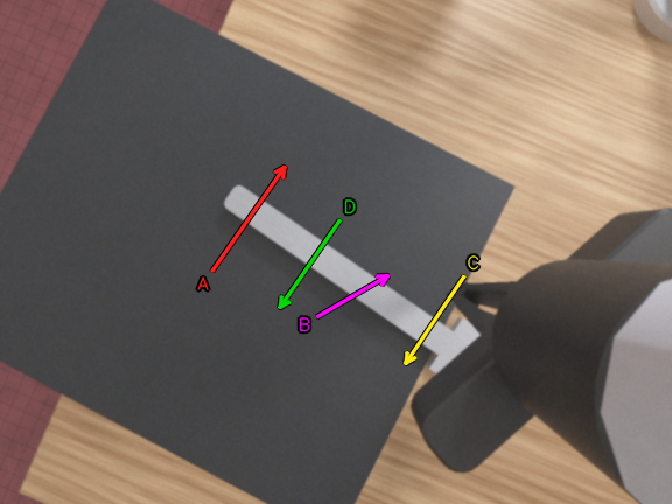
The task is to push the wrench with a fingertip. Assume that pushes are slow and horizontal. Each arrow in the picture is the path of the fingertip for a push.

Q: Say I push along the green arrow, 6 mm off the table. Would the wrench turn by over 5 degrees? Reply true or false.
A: true
